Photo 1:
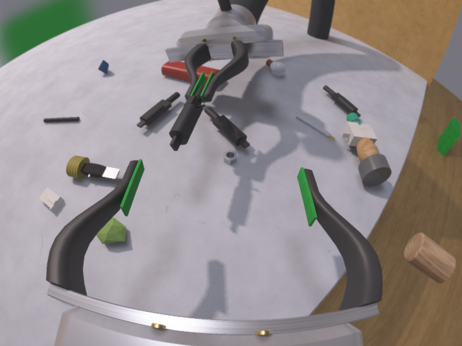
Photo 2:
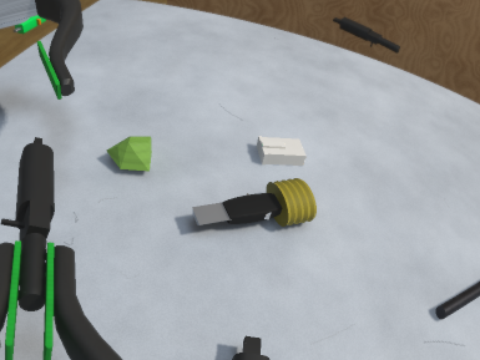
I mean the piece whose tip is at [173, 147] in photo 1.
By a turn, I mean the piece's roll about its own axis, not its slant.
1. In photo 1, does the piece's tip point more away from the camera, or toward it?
Toward
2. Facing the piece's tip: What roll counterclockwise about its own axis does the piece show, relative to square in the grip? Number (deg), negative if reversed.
12
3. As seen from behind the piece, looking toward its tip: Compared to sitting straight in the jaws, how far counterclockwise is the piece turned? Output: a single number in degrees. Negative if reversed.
-12
